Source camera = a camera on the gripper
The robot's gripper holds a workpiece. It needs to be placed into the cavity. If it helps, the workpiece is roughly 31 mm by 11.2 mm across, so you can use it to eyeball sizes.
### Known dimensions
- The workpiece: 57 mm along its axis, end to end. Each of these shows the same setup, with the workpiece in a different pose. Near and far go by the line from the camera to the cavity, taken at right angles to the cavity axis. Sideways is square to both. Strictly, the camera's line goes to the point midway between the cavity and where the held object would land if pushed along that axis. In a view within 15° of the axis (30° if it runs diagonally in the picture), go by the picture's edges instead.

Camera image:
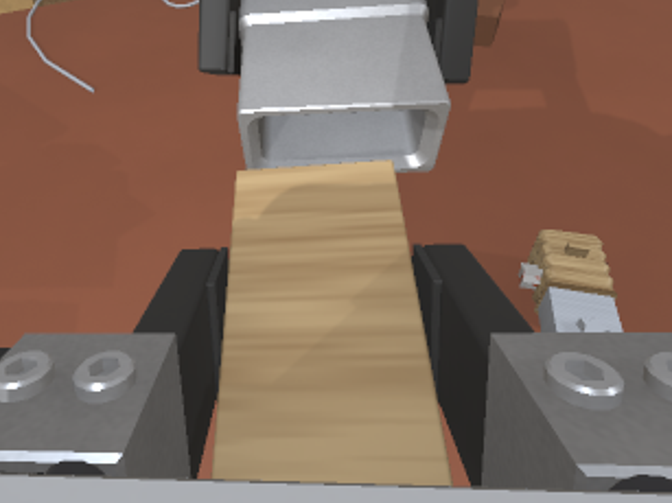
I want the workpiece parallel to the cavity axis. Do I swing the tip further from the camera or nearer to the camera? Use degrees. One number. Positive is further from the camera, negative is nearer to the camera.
0
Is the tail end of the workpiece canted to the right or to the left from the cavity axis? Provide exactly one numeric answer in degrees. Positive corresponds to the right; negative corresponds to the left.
0
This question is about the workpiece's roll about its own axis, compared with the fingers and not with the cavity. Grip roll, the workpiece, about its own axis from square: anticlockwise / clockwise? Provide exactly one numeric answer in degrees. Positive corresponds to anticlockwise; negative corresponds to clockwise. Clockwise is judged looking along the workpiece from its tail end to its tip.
3
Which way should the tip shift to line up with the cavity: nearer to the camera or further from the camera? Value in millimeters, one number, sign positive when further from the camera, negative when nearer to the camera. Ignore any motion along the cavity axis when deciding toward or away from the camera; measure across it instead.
-4
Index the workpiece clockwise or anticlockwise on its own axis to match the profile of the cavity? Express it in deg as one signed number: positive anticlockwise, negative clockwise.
-3

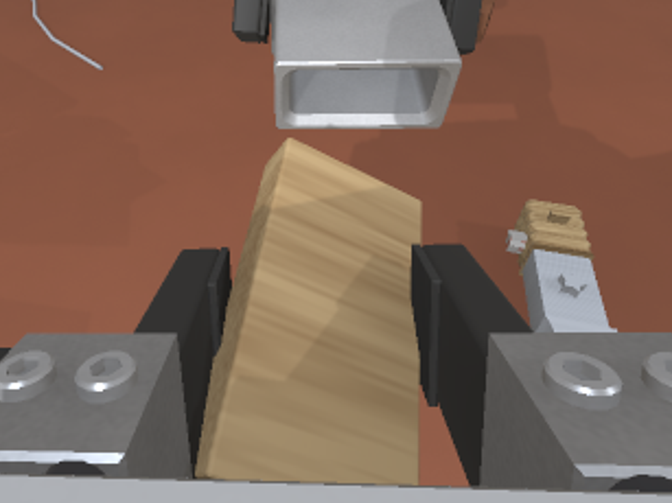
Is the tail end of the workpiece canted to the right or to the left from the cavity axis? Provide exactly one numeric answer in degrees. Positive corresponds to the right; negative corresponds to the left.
-10
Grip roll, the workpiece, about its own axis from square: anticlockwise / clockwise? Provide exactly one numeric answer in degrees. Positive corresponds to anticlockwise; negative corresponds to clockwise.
-30
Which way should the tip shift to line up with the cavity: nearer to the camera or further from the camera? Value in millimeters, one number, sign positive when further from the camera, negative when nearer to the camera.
-1
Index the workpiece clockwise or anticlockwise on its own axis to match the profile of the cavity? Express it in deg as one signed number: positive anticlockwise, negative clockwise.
27

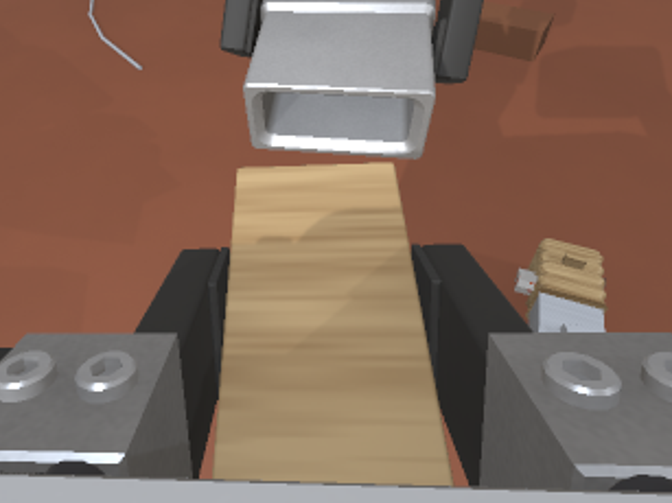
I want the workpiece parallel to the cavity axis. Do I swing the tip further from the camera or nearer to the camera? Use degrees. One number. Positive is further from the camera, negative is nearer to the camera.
0
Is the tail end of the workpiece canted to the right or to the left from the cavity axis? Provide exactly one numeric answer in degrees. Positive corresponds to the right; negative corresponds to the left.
8
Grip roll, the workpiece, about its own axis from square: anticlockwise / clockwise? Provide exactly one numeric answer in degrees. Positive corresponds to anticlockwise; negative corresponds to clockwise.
0
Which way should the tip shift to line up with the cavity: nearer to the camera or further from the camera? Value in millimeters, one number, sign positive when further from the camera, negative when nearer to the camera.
0
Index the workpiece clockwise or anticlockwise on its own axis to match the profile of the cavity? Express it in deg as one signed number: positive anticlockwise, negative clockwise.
0

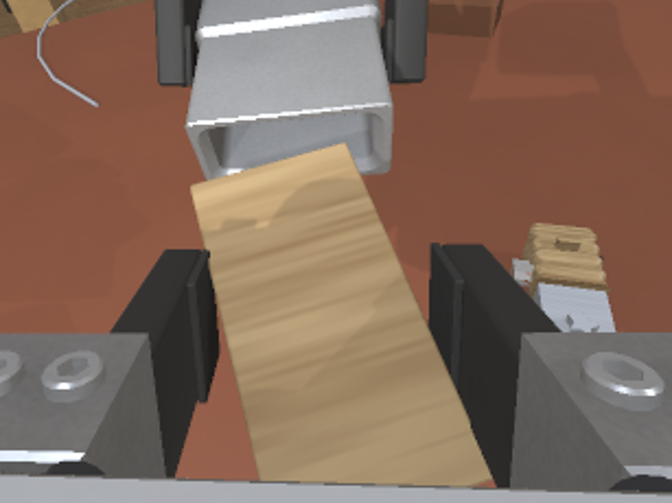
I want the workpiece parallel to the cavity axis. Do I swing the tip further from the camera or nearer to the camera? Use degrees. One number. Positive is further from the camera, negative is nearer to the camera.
10
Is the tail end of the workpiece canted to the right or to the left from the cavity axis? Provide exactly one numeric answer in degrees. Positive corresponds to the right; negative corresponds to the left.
17
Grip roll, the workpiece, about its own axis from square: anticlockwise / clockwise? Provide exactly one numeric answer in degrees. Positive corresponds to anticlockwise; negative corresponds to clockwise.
-2
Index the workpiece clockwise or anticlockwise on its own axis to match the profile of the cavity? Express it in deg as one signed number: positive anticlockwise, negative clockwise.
5

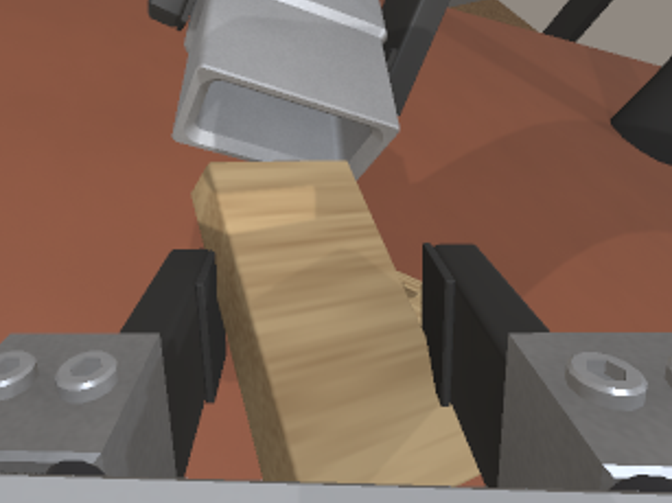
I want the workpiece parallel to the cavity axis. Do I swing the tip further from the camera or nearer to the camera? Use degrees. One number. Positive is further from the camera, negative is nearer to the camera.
11
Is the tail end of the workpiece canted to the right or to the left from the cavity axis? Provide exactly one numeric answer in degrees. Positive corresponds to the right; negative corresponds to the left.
18
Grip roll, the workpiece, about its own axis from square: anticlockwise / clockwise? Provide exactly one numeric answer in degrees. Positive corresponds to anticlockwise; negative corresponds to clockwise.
-30
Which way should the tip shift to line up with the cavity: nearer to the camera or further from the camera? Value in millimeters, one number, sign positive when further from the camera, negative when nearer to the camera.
-6
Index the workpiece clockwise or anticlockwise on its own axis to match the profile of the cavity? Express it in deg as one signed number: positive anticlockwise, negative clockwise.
2

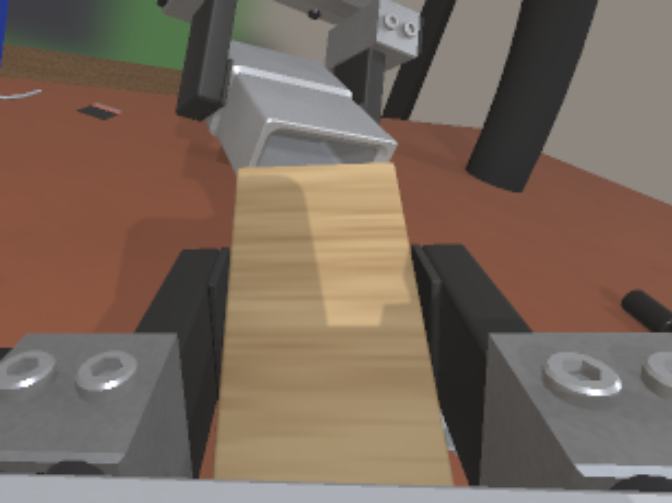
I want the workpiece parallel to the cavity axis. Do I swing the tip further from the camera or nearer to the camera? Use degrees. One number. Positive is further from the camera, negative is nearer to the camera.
3
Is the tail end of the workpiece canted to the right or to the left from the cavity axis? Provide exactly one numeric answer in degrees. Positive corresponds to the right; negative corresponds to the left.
-24
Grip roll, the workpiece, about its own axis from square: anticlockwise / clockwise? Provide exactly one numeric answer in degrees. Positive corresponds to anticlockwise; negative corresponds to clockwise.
0
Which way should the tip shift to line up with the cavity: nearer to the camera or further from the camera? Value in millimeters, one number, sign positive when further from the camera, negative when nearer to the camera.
18
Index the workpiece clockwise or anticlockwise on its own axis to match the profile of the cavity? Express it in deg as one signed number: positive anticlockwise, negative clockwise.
-28

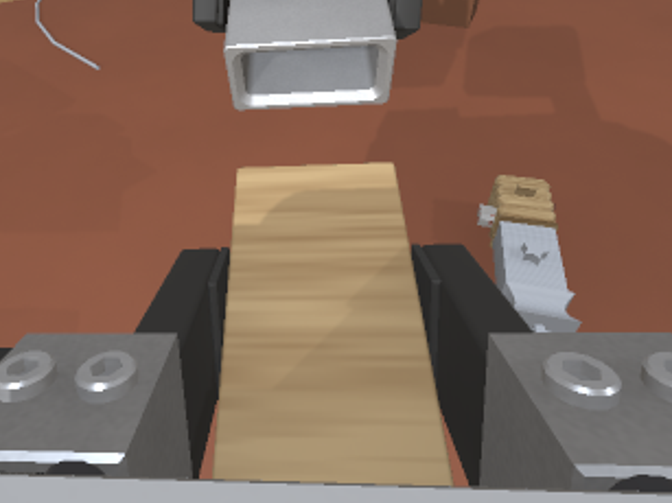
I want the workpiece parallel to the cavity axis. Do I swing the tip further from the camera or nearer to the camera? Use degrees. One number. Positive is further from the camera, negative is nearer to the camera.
0
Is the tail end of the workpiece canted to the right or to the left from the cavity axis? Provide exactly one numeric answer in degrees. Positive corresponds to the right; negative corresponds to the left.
0
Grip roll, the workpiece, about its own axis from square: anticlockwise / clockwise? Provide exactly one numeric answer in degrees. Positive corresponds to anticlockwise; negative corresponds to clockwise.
0
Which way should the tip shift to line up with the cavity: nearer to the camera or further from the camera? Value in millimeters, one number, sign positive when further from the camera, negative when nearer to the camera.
0
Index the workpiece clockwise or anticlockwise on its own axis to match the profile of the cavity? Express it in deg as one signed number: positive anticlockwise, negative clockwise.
0

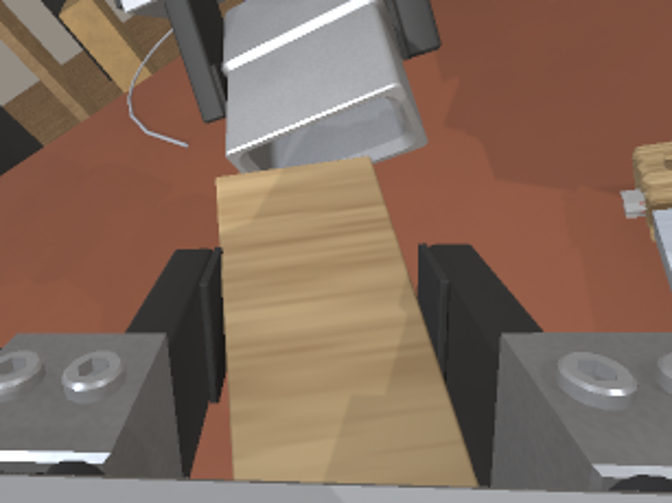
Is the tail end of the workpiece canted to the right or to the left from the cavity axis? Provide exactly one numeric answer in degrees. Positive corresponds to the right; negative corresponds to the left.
5
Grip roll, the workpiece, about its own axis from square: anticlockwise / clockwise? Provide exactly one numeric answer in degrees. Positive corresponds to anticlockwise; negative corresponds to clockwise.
0
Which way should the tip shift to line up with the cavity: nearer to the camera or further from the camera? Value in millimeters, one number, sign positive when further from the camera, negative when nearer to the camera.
2
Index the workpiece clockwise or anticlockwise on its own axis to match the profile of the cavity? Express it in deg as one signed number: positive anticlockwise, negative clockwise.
25
